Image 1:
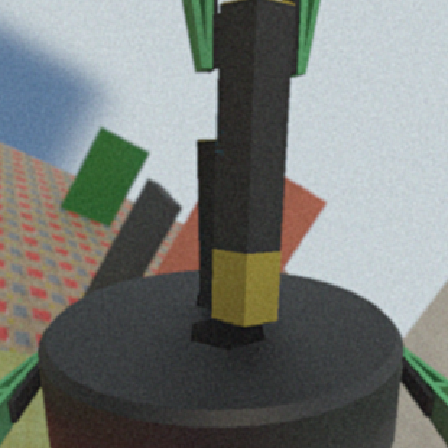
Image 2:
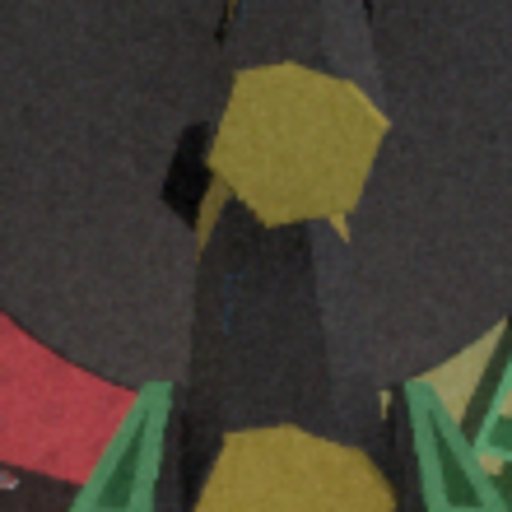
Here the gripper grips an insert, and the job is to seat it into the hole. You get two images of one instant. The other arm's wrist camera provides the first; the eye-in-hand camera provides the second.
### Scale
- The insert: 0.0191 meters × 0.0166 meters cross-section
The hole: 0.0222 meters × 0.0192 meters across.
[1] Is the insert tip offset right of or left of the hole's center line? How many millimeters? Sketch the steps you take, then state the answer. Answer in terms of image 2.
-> Tip at (269, 200), hole at (236, 182)
Gap along the axis ≈ 4.5 mm
Pushed straight in, it lands at (269, 188)
Its miss has a component of 33.0 px right
Scale that way ≈ 7.16 px/mm
Offset = 33.0 / 7.16 = 4.6 mm
So: Right, 4.6 mm
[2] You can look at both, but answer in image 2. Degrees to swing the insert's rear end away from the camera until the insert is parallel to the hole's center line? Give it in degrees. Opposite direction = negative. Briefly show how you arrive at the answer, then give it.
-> Tip at (269, 200)
50 mm back along its center line: (281, 381)
If it were straight, that would be at (262, 383)
The difference has a component of 2.9 px toward the camera
At about 8.87 px/mm, that's 2.9 / 8.87 = 0.3 mm
Its rear end leans asin(0.3 / 50) = 0° that way
So: 0
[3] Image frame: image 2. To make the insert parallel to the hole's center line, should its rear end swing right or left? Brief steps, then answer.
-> Tip at (269, 200)
50 mm back along its center line: (281, 381)
If it were straight, that would be at (262, 383)
The difference has a component of 18.7 px right
At about 9.89 px/mm, that's 18.7 / 9.89 = 1.9 mm
Its rear end leans asin(1.9 / 50) = 2° that way, so its tip points left
So: Left
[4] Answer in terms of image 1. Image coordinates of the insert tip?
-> (244, 314)
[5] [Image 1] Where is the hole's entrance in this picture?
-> (227, 331)
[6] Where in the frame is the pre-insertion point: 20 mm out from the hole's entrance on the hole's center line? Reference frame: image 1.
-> (227, 258)
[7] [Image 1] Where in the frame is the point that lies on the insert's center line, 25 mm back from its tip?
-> (248, 220)
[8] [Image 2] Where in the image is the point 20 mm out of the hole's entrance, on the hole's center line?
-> (231, 239)
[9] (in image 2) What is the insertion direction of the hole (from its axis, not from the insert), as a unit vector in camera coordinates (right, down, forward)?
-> [-0.01, -0.28, 0.96]
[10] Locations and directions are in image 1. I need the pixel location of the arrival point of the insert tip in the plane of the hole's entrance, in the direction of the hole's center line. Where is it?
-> (244, 329)
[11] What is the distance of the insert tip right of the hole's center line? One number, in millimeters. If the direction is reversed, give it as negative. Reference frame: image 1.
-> 4.5
